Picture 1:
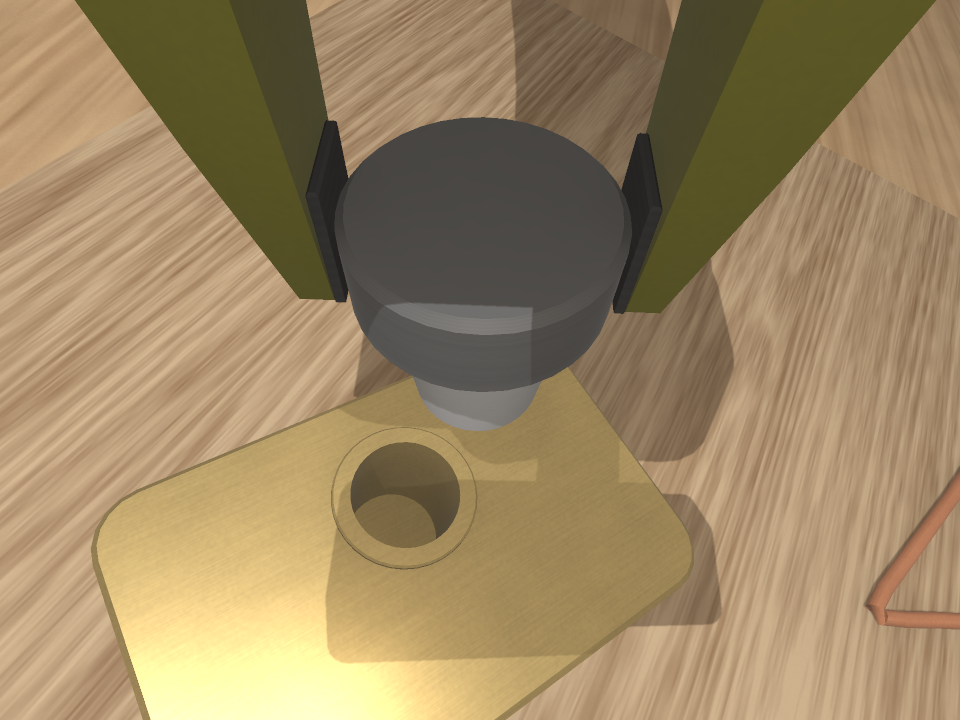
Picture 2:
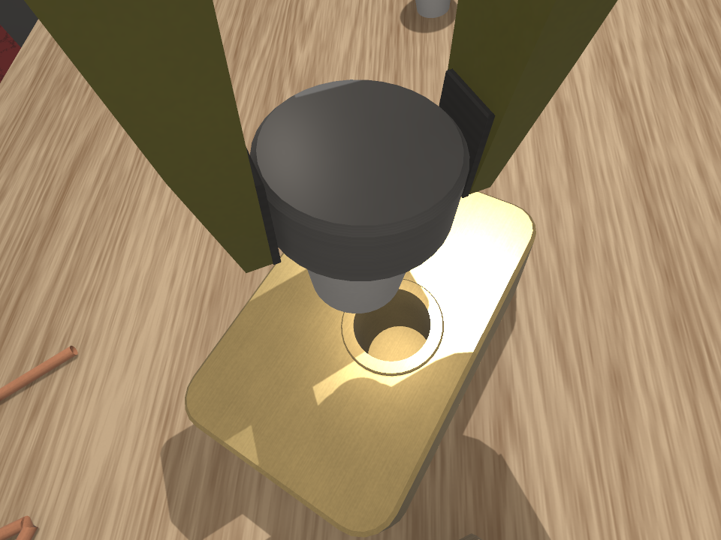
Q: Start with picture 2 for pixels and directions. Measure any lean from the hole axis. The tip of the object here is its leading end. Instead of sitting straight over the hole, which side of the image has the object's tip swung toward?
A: Left
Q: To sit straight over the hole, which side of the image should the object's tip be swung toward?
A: Right
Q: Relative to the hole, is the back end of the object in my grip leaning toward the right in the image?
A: Yes
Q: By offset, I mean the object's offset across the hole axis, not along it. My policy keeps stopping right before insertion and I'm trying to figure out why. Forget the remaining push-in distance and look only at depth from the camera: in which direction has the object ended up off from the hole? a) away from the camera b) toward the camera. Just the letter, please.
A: b
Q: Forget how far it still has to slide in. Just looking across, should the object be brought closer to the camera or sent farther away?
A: farther away
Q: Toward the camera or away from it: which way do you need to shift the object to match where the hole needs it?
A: Away
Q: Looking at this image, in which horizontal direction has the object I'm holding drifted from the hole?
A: To the left.
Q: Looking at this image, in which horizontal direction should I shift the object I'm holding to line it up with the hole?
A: To the right.
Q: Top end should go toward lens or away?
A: toward
